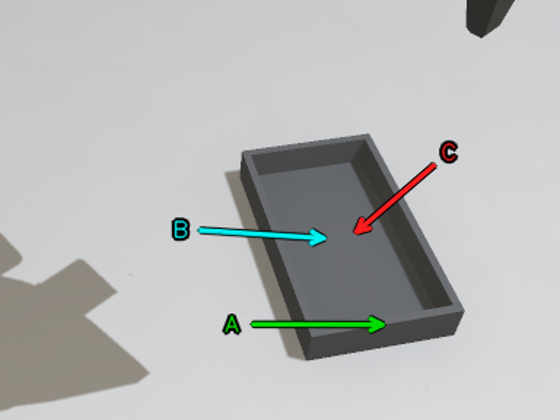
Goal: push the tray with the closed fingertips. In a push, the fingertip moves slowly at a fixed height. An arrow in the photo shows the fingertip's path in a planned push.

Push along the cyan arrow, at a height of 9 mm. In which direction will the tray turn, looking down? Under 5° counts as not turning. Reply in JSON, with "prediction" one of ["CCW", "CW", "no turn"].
{"prediction": "no turn"}

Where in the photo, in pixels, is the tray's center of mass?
(339, 241)

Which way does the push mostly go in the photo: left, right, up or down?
right
